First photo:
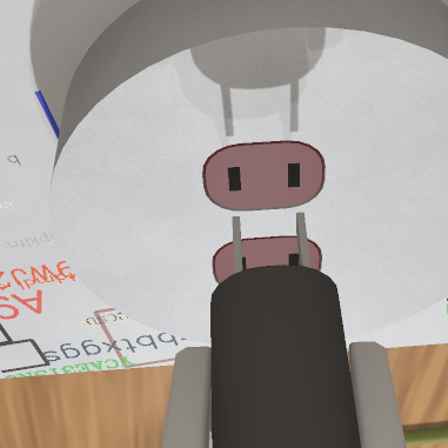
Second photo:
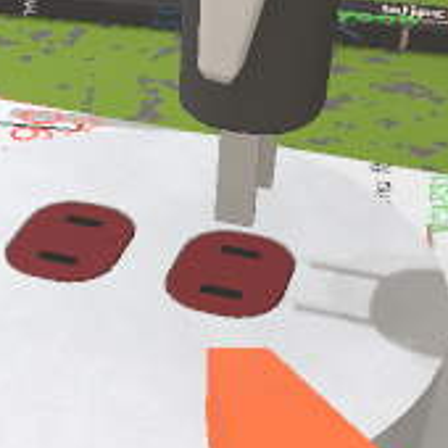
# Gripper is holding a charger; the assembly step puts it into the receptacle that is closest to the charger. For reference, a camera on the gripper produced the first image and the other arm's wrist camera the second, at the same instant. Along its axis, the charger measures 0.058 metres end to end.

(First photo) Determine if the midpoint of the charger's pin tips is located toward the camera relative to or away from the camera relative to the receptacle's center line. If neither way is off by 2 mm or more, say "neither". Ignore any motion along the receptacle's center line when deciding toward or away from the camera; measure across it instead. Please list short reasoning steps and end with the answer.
The first photo: tip at (268, 223), receptacle at (264, 177)
The second photo: tip at (244, 203), receptacle at (231, 271)
Let g be the gap along the axis, d the offset away from the first photo's camera, and s the offset to the right in the first photo
s ≈ 0.0 mm
In the first photo it looks 9.3 mm out along the axis: 0.73 g + 0.69 d = 9.3
In the second photo it looks 1.3 mm across the axis (right is positive): -0.98 d - 0.19 s = 1.3
Solving: g = 14.0 mm, d = -1.3 mm
Answer: neither

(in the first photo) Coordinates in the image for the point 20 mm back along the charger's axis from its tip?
(275, 307)

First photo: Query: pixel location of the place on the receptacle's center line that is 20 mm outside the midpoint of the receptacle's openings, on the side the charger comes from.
(270, 251)

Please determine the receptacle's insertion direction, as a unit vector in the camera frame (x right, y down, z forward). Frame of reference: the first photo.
[-0.09, -0.68, 0.73]

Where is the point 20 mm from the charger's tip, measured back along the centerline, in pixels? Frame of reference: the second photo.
(253, 90)

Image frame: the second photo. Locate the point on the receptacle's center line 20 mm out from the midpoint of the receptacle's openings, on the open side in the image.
(238, 170)

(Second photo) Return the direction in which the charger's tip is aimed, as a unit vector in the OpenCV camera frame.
[-0.02, 0.74, 0.67]

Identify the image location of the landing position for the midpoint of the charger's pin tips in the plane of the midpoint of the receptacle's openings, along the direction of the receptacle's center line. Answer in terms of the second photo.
(238, 272)

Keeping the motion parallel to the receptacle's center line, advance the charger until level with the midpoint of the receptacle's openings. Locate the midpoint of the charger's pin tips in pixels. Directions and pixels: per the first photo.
(263, 172)
